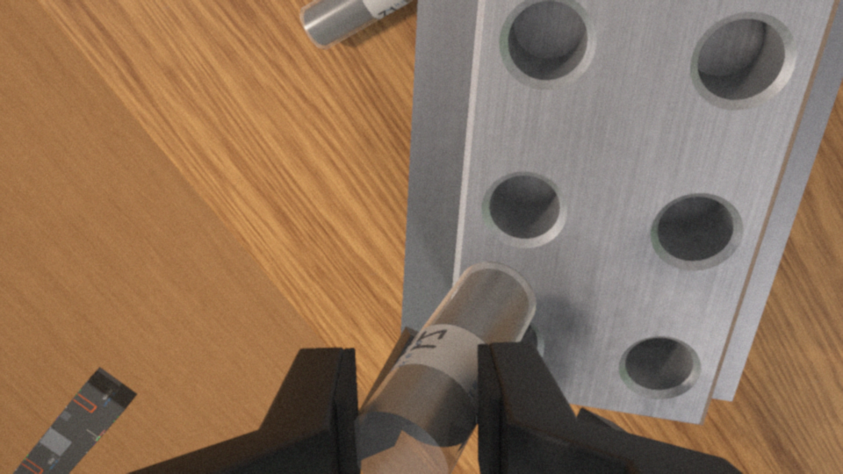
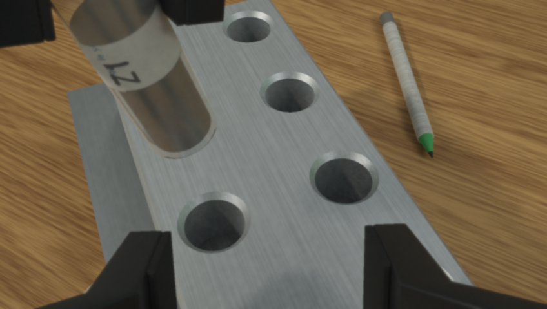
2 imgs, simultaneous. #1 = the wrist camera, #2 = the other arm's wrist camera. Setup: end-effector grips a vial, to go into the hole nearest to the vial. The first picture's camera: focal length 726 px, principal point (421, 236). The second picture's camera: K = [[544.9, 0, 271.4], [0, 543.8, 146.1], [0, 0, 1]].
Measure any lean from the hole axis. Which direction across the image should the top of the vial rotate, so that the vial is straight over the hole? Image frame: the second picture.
Right
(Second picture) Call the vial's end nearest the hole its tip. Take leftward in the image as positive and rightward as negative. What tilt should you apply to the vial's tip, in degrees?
13°
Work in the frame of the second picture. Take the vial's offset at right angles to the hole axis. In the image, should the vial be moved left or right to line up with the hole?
Right
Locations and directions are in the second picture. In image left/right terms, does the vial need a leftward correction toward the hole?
No
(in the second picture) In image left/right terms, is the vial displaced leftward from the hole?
Yes
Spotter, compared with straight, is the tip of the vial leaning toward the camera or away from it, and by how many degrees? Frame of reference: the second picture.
Away from the camera, 3°
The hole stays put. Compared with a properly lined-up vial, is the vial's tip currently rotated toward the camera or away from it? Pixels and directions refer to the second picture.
The tip is rotated 3° away from the camera.
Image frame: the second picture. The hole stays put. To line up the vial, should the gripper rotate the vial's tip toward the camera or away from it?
Rotate the tip 3° toward the camera.
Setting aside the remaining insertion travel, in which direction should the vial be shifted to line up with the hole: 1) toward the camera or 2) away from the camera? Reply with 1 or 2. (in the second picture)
2
